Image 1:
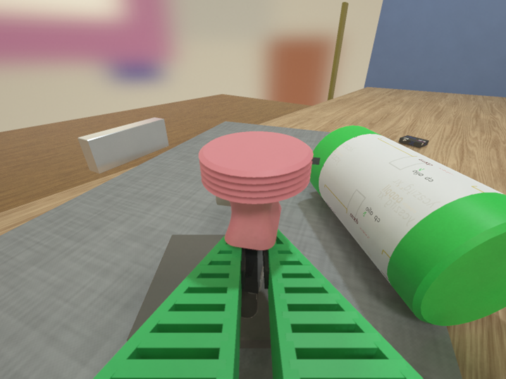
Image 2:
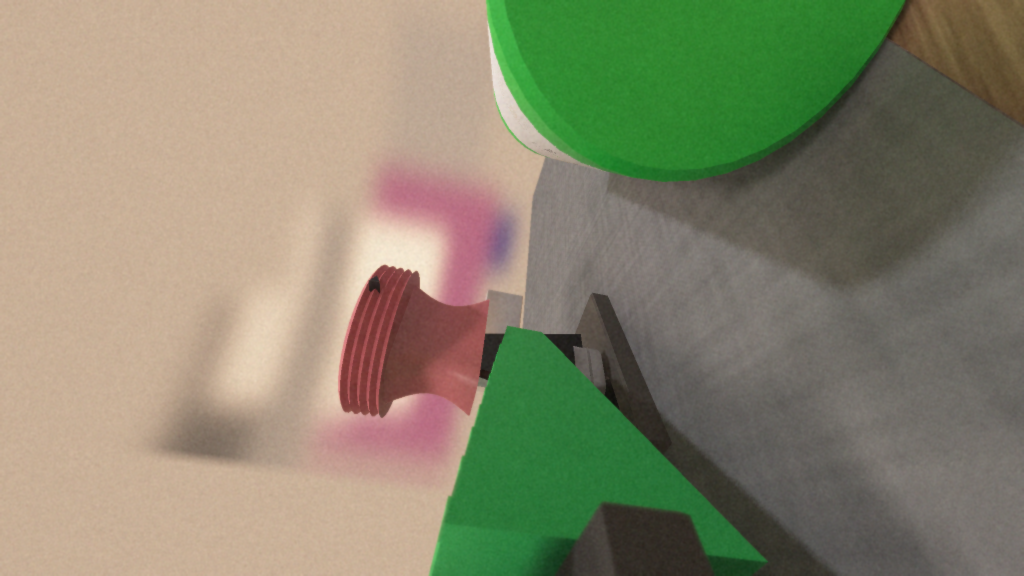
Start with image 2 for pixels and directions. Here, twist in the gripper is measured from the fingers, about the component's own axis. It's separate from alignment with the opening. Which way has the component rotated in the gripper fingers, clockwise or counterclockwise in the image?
Clockwise

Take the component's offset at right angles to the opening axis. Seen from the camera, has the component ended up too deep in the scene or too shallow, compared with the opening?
Too deep

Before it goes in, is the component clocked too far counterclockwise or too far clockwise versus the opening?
clockwise

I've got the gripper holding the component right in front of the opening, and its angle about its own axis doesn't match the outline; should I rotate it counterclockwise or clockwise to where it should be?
Rotate it 12° counterclockwise.

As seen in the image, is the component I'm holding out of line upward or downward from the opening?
upward
